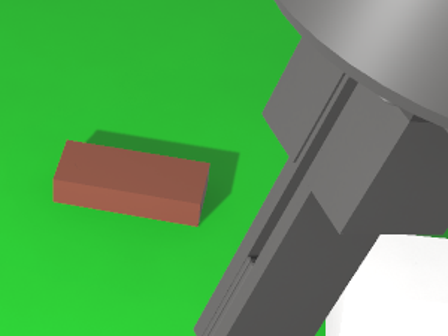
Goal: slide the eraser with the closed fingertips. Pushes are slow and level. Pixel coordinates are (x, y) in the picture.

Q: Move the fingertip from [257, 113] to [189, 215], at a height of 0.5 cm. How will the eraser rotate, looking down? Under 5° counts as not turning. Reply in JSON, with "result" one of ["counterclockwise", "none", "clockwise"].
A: {"result": "clockwise"}
